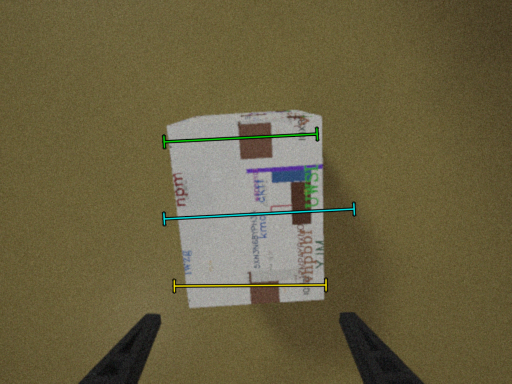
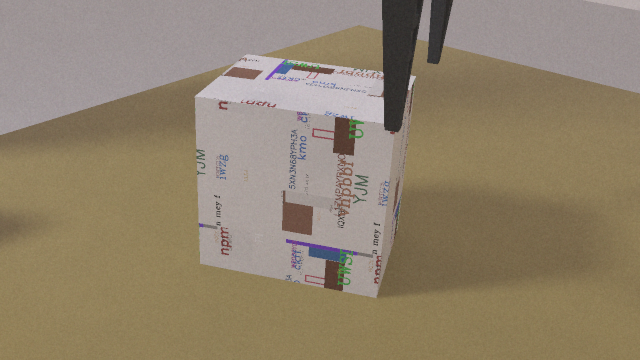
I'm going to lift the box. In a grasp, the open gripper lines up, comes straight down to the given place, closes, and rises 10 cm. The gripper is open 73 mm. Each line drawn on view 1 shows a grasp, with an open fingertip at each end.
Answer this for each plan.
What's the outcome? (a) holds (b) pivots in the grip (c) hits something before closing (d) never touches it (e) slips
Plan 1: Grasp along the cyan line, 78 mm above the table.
d
